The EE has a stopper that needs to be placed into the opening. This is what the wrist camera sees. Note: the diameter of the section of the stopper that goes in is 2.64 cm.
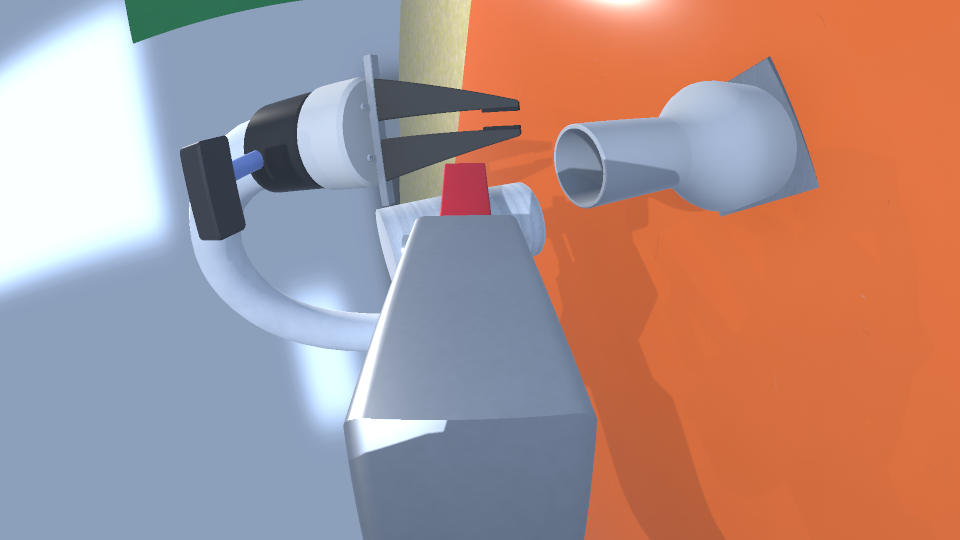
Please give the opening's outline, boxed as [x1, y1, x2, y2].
[555, 128, 603, 204]

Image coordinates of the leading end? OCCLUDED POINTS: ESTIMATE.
[525, 219]

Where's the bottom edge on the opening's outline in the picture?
[586, 204]

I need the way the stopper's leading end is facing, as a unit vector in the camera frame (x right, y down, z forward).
[0.91, -0.27, 0.31]

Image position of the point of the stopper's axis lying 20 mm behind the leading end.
[468, 234]

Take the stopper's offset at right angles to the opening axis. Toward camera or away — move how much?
2.9 mm toward the camera.

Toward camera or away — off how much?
2.9 mm away from the camera.

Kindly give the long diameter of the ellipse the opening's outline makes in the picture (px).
77

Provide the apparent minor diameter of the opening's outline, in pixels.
45

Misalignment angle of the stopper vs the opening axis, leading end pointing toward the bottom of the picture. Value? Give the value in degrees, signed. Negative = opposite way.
0.0

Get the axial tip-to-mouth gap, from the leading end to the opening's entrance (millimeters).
23.3

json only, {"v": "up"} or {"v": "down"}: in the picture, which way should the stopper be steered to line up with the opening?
{"v": "up"}

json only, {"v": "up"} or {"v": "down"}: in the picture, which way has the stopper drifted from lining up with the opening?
{"v": "down"}

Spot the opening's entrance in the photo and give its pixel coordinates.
[577, 166]

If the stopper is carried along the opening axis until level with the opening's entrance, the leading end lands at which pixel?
[581, 205]

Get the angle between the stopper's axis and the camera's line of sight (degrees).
63.1
